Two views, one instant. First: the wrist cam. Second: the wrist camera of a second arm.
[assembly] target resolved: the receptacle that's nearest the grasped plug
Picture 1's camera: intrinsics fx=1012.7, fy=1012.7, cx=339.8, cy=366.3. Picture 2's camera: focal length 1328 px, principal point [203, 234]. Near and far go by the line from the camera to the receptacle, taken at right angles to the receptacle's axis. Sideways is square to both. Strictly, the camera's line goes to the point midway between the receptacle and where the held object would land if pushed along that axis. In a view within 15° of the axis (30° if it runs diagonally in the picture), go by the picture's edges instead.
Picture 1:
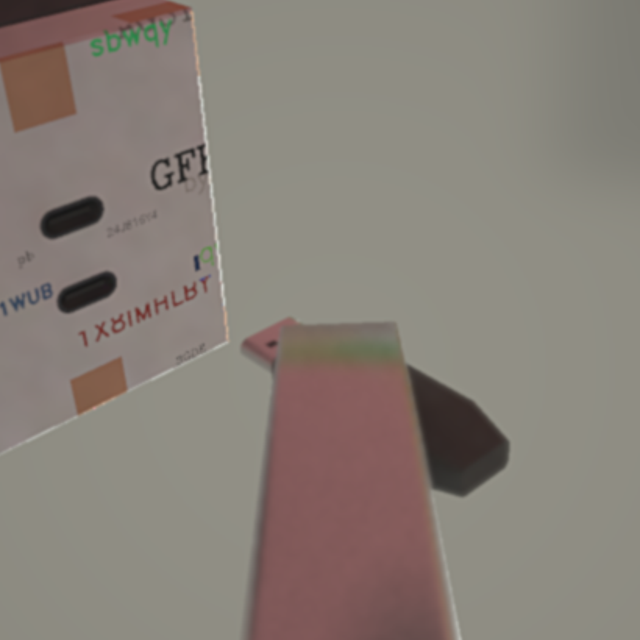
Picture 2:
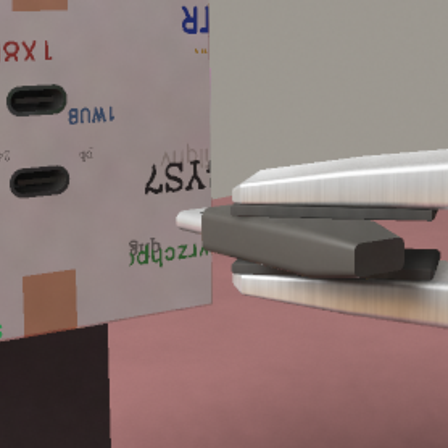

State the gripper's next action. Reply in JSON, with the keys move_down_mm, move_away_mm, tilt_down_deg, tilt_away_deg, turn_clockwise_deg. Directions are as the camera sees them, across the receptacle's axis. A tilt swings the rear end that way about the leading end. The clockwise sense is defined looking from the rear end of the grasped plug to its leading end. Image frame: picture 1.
{"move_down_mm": 0.0, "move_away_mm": 0.0, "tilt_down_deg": 0, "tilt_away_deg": 0, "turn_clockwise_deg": 0}
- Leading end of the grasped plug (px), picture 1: [266, 335]
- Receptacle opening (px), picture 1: [72, 217]
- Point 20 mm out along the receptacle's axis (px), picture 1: [151, 265]
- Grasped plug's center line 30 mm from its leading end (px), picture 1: [460, 453]
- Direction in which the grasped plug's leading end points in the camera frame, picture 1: [-0.68, -0.41, 0.61]
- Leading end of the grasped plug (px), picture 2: [202, 217]
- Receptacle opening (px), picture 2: [39, 181]
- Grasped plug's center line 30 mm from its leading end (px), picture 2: [359, 252]
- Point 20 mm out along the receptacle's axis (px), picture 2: [106, 196]
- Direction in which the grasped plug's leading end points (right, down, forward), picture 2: [-0.57, -0.14, 0.81]
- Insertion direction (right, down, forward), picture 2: [-0.57, -0.14, 0.81]
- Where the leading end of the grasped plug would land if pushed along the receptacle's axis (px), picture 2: [39, 181]
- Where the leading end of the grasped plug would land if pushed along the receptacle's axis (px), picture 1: [73, 217]
